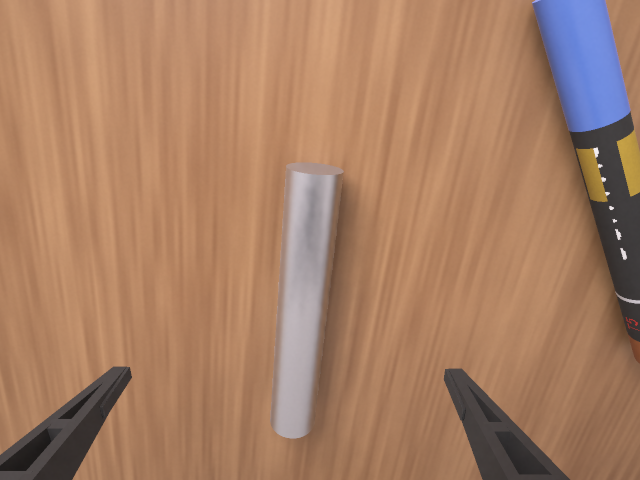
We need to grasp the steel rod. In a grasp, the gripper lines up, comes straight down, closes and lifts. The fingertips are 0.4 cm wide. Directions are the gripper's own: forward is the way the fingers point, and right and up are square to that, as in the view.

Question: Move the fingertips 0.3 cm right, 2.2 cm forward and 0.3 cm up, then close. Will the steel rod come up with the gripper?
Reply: No.

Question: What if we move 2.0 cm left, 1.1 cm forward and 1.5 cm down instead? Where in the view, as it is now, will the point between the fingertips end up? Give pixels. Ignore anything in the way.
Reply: (231, 385)

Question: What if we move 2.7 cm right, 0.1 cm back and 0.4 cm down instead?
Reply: (374, 384)

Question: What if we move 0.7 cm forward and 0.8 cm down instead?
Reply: (289, 377)

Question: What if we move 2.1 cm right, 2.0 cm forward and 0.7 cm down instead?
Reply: (350, 351)

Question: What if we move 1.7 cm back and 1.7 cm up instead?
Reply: (280, 364)

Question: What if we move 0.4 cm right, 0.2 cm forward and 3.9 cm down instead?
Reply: (302, 460)
